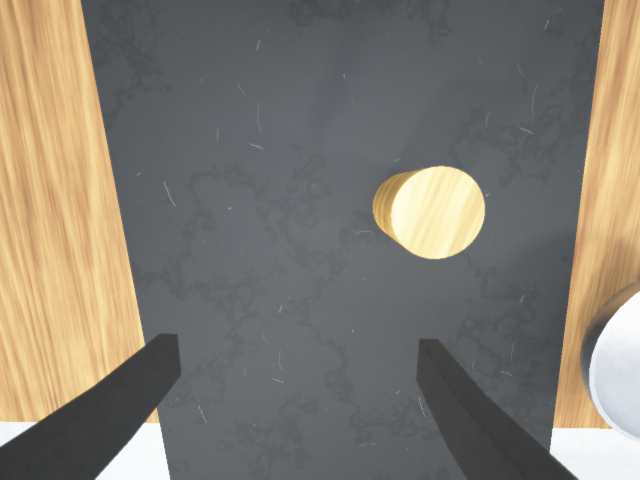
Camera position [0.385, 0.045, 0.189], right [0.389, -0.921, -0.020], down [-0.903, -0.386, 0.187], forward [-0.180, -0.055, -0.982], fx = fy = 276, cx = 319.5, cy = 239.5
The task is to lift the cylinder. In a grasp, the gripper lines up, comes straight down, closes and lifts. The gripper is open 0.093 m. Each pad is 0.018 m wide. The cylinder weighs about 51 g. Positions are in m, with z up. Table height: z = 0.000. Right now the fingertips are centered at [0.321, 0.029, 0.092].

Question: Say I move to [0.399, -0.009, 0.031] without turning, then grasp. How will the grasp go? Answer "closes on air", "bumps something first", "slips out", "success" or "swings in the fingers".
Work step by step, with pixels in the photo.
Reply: Open fingertips: [341, 201] and [506, 203]
Their height above the table: 0.031 m
Way in: clear.
The fingers overlap it by 0.024 m from their tips.
Width at the pads: 0.044 m
Once gripped, the pads press on it head-on.
Weight: about 51 g
Center of mass: [419, 209], 0.004 m horizontally from the middle of where it's gripped
The pads can hold that.
Answer: success

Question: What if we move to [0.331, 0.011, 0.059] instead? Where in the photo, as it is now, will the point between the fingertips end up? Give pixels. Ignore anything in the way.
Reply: [346, 314]

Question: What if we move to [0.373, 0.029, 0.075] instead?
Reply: [349, 228]

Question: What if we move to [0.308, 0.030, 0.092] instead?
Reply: [283, 384]

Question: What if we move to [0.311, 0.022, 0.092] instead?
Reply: [305, 384]
